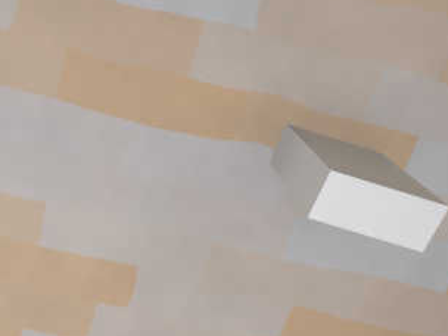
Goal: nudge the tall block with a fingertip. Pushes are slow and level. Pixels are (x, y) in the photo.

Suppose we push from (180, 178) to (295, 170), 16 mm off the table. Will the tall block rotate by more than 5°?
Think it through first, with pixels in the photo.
In the photo, it goes mostly right.
The center of mass is at (348, 182). Projected to the push's height, it's at (334, 167).
The push's line passes through the center of mass.
Pushing right, through the center of mass, slides it with almost no turn.
Answer: No.
